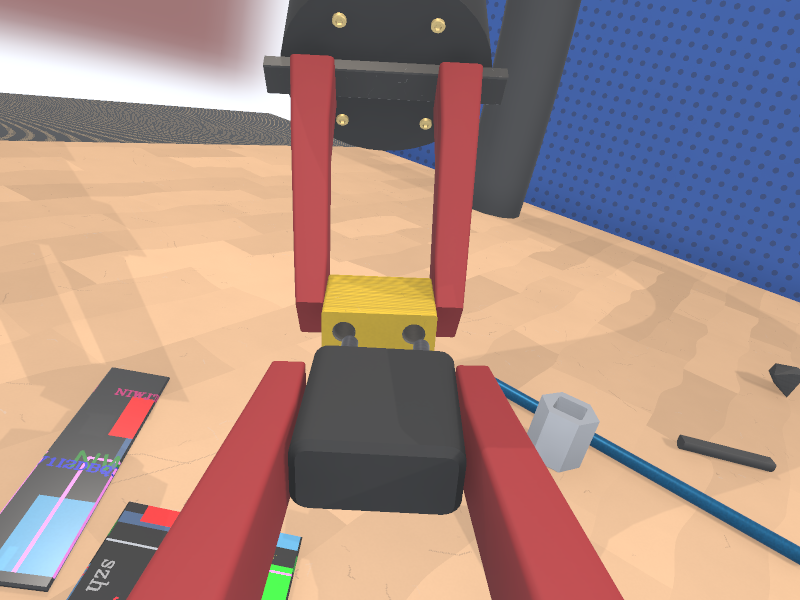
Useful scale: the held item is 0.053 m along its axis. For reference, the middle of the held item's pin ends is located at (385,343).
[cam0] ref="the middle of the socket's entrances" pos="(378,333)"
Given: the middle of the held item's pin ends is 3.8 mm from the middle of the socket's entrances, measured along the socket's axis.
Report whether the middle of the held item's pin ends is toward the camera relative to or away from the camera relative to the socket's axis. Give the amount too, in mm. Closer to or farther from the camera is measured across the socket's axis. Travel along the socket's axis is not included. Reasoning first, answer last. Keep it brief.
Tip at (385,343), socket at (378,333)
Gap along the axis ≈ 3.8 mm
Pushed straight in, it lands at (385,336)
Its miss has a component of 2.9 px away from the camera
Scale that way ≈ 3.13 px/mm
Offset = 2.9 / 3.13 = 0.9 mm
So: Away, 0.9 mm

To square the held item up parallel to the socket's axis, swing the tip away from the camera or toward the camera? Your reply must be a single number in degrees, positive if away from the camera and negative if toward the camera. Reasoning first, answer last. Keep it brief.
Tip at (385,343)
50 mm back along its center line: (376,472)
If it were straight, that would be at (386,481)
The difference has a component of 8.3 px toward the camera
At about 3.83 px/mm, that's 8.3 / 3.83 = 2.2 mm
Its back end leans asin(2.2 / 50) = 3° that way, so its tip points away from the camera
So: -3

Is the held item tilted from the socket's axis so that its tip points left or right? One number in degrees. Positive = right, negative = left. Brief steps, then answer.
Tip at (385,343)
50 mm back along its center line: (376,472)
If it were straight, that would be at (386,481)
The difference has a component of 9.4 px left
At about 5.16 px/mm, that's 9.4 / 5.16 = 1.8 mm
Its back end leans asin(1.8 / 50) = 2° that way, so its tip points right
So: 2

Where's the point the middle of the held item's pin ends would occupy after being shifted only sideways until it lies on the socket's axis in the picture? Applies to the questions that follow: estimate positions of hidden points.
(378,340)

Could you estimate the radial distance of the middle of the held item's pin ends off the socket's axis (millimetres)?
2.1 mm
